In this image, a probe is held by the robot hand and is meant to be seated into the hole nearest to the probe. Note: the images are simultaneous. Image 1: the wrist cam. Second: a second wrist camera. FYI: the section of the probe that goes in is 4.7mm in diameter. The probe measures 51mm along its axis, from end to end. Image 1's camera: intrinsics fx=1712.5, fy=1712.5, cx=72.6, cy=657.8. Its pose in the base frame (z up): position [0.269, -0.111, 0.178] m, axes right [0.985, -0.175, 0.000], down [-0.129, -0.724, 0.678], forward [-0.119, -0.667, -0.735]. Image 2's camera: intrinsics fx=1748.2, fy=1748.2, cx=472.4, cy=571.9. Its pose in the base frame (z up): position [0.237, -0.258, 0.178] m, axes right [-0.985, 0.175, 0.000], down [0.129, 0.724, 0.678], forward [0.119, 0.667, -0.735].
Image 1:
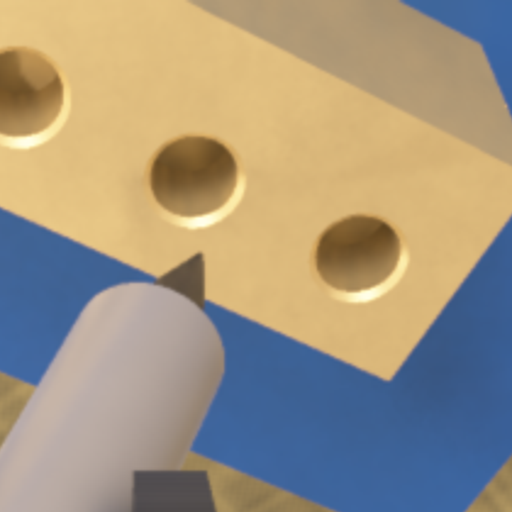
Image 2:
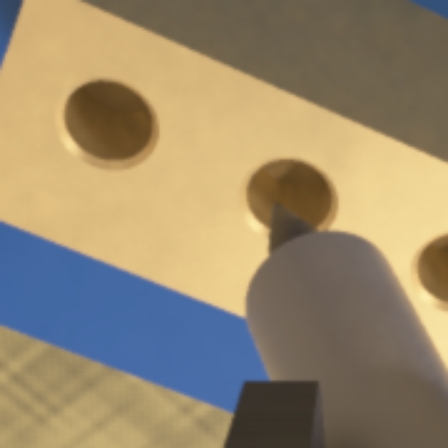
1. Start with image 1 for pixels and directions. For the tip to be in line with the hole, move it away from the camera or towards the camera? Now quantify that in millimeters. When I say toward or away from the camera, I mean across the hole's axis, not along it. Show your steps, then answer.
Image 1: tip at (200, 256), hole at (194, 181)
Image 2: tip at (275, 205), hole at (288, 201)
Let g be the gap along the axis, d the offset away from image 1's camera, and s the offset to the right in image 1
s ≈ -0.2 mm
In image 1 it looks 6.1 mm out along the axis: 0.46 g + 0.89 d = 6.1
In image 2 it looks 0.6 mm out along the axis: 0.52 g - 0.8 d + 0.29 s = 0.6
Solving: g = 6.6 mm, d = 3.5 mm
Answer: towards, 3.5 mm
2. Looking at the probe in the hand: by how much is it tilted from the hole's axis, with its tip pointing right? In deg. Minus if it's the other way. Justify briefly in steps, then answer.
Tip at (200, 256)
30 mm back along its center line: (91, 461)
If it were straight, that would be at (222, 468)
The difference has a component of 130.5 px left
At about 13.96 px/mm, that's 130.5 / 13.96 = 9.3 mm
Its back end leans asin(9.3 / 30) = 18° that way, so its tip points right
Answer: 18
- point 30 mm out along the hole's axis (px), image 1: (215, 375)
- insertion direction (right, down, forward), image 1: [0.00, -0.68, 0.74]
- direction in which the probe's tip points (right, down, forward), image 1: [0.31, -0.66, 0.69]
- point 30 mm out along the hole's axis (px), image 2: (257, 408)
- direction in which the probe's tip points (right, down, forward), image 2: [-0.31, -0.63, 0.71]
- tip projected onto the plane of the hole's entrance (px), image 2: (282, 166)
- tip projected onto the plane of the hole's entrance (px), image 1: (195, 217)
